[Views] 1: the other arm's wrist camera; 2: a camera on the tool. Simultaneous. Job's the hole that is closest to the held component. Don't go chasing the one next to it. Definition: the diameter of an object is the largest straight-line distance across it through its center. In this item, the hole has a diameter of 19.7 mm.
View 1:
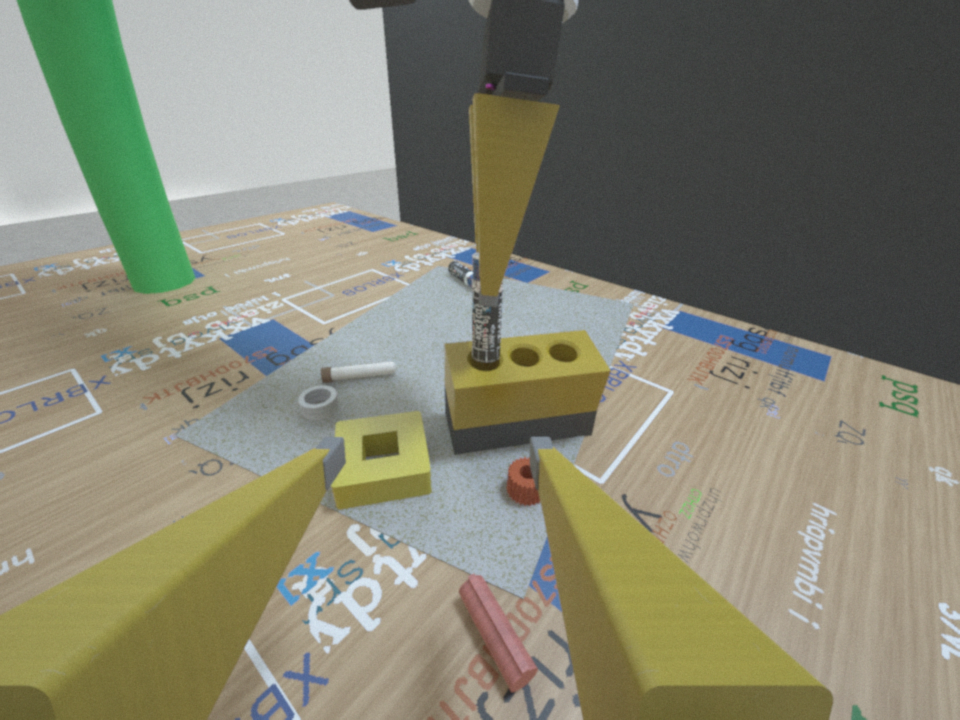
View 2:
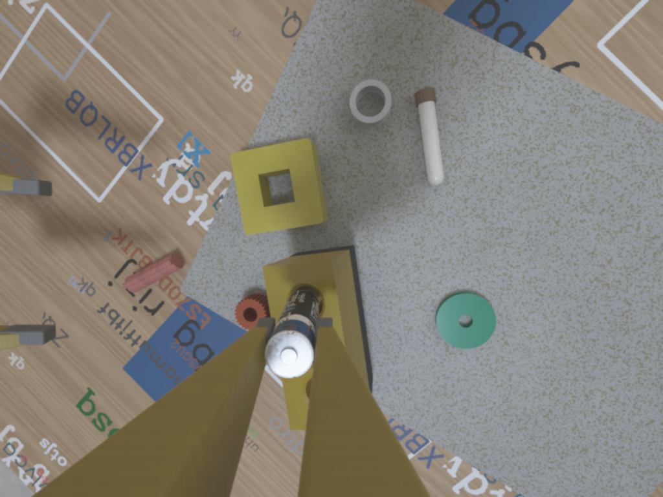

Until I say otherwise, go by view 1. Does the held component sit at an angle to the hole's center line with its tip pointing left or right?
right
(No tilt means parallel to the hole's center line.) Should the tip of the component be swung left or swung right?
It should be swung left.
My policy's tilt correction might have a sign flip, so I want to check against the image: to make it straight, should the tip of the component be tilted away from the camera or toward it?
The tip should be tilted away from the camera.
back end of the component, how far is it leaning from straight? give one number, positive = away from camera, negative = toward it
+17°
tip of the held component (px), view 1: (486, 356)
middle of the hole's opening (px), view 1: (485, 358)
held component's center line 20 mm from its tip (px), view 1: (486, 327)
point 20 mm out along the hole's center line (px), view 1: (487, 334)
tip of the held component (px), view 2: (303, 305)
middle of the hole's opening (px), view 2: (305, 303)
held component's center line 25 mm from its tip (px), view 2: (299, 320)
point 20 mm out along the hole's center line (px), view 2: (291, 314)
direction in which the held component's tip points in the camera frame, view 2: [0.00, -0.13, 0.99]
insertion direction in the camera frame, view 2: [0.29, -0.14, 0.95]
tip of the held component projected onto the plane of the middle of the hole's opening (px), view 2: (305, 304)
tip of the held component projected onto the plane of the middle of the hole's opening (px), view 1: (485, 359)
